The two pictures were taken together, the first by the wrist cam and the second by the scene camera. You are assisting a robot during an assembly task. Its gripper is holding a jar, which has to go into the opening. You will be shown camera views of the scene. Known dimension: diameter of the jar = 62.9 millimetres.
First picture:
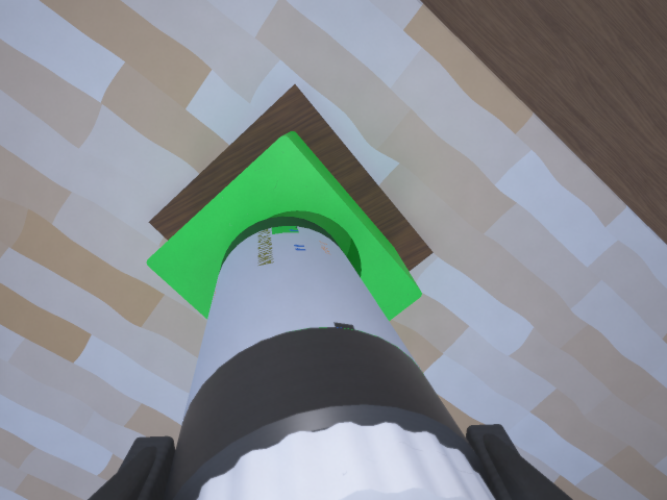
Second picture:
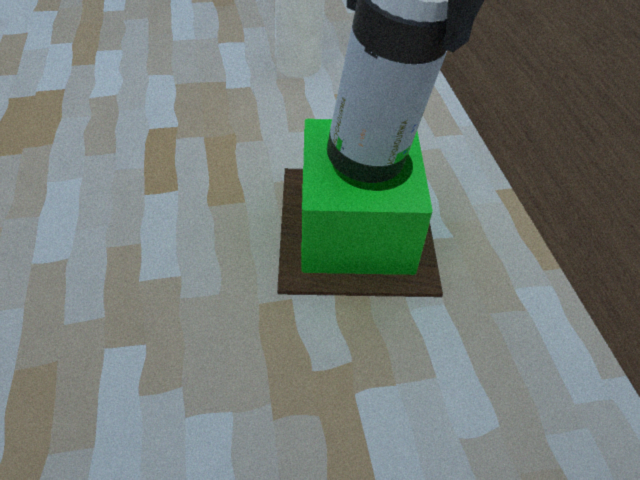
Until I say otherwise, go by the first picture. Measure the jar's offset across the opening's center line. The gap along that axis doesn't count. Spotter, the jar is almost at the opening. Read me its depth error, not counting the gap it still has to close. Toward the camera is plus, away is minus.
-1.7 mm
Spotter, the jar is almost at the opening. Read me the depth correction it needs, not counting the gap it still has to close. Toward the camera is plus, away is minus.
+1.7 mm
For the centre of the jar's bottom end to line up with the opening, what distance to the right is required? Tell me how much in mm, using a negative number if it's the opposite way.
7.2
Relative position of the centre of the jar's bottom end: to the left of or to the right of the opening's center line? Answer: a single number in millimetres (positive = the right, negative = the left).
-7.2
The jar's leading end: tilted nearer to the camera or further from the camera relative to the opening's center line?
further
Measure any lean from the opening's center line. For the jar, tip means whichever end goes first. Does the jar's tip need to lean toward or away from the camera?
It needs to lean toward the camera.
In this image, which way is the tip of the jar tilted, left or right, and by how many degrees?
Left, 8 degrees
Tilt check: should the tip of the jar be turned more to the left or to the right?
right
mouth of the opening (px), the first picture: (299, 271)
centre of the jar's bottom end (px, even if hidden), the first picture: (284, 275)
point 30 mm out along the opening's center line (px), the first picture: (296, 296)
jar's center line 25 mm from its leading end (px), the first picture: (288, 296)
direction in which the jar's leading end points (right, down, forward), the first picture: [-0.18, -0.31, 0.93]
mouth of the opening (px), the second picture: (372, 162)
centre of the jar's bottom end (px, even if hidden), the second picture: (365, 154)
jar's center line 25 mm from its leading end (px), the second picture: (372, 131)
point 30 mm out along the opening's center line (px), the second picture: (376, 132)
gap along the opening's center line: 4.2 mm
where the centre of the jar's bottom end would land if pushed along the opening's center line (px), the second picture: (364, 158)
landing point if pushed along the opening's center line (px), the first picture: (285, 272)
